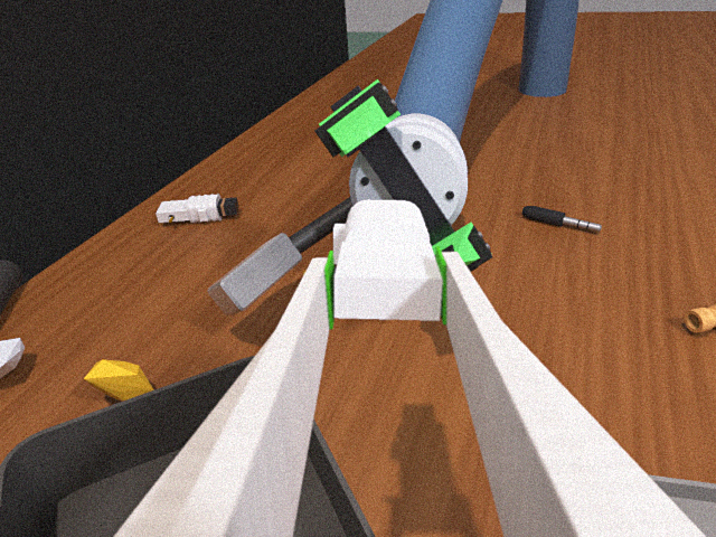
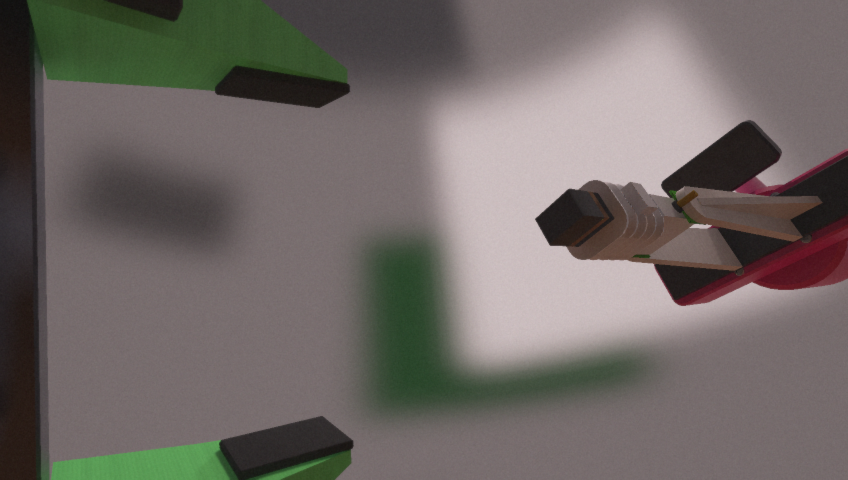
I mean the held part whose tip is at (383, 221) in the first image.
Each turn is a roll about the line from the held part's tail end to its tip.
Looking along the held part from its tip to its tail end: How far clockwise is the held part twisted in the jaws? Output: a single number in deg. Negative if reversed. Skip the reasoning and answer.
-4
